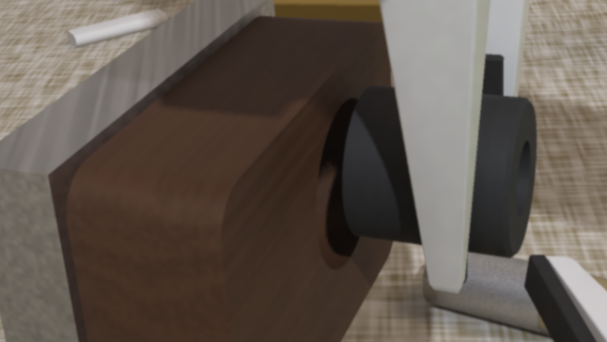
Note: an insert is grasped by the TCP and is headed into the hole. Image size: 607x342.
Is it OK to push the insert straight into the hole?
No. Shift the insert 3.7 mm toward the bottom of the picture. Then push it straight in.

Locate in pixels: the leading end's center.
[367, 160]

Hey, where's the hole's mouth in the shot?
[346, 183]

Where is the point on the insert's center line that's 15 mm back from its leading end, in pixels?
[470, 172]

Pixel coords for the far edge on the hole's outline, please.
[370, 185]

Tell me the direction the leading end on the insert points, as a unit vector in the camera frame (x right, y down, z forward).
[-0.89, -0.08, 0.44]

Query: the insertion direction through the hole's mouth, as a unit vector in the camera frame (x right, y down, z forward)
[-0.89, -0.08, 0.44]

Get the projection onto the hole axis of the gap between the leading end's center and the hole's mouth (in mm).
3.1

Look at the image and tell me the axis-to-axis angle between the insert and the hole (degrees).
0.0
